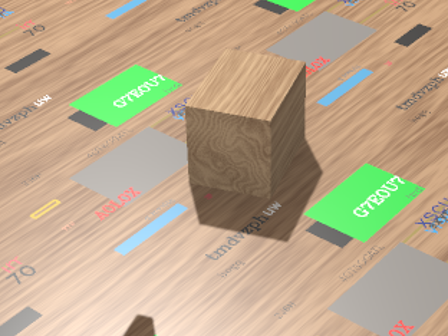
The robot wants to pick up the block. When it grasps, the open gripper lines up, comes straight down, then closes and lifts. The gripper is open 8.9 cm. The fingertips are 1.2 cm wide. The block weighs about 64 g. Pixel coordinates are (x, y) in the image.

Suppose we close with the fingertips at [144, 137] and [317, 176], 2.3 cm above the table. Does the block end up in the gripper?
Yes
